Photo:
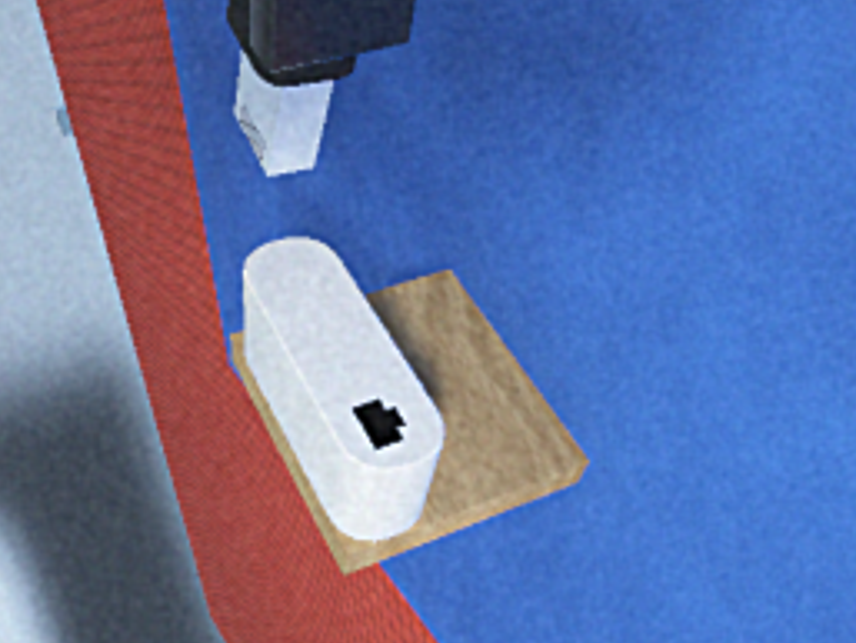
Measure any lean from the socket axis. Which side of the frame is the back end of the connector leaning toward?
Right
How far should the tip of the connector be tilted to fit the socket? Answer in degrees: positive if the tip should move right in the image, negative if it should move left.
+7°
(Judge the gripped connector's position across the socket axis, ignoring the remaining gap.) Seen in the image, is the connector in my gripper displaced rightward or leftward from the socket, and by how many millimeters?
Leftward, 22 mm
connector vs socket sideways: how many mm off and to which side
22 mm, left
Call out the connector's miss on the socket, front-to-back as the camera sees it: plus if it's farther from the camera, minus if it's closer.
-15 mm
